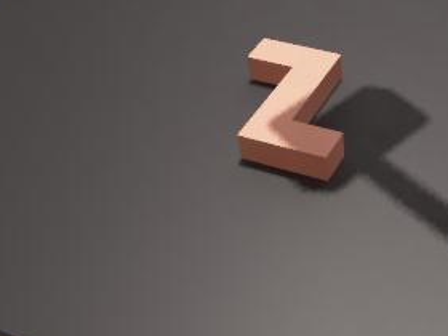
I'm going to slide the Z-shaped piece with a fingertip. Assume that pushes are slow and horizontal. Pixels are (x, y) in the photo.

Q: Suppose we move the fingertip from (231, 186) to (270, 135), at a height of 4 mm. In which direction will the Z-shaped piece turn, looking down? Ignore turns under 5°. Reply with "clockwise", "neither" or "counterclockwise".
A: neither
